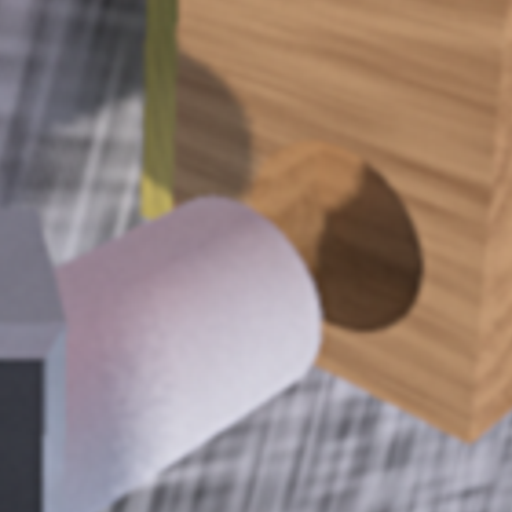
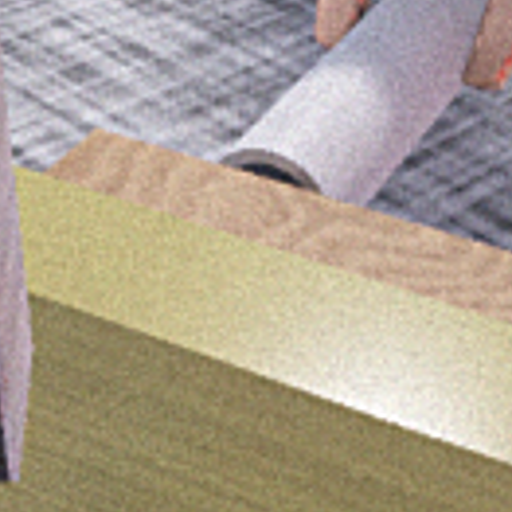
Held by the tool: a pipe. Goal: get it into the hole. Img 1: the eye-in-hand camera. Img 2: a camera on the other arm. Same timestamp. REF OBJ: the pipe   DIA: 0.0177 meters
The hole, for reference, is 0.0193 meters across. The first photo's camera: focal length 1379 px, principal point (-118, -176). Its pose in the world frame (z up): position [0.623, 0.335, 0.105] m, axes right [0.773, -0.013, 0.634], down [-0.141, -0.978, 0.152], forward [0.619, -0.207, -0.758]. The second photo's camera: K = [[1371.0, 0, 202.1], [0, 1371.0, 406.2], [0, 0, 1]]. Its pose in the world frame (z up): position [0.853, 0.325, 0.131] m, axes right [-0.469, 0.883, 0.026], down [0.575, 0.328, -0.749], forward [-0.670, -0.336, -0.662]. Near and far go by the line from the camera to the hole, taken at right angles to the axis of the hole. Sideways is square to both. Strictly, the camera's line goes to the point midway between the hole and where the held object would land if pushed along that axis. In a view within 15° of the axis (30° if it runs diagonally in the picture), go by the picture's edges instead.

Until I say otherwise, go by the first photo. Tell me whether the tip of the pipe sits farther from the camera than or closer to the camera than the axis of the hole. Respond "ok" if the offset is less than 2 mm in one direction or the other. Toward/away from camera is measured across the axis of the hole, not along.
ok
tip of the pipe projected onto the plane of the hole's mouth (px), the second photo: (209, 276)
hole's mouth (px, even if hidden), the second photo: (209, 276)
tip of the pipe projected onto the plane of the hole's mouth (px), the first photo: (332, 236)
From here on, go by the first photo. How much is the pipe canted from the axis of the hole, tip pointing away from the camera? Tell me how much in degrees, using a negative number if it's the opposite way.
0
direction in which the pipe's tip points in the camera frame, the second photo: [-0.47, 0.58, -0.67]
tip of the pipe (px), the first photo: (236, 291)
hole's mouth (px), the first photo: (333, 236)
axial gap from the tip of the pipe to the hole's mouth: 15.6 mm
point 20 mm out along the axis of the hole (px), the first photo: (207, 308)
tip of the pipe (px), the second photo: (267, 212)
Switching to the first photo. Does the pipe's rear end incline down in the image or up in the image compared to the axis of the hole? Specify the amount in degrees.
0°
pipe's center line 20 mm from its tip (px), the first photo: (89, 374)
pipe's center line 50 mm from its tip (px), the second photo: (414, 51)
